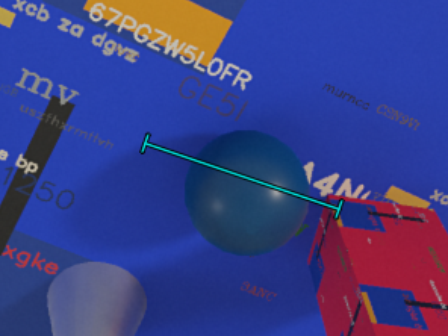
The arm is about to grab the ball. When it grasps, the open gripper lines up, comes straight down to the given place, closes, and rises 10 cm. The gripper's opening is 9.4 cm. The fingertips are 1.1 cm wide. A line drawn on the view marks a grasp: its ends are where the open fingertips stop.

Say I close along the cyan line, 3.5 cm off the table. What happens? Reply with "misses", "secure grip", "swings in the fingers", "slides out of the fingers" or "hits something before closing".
secure grip
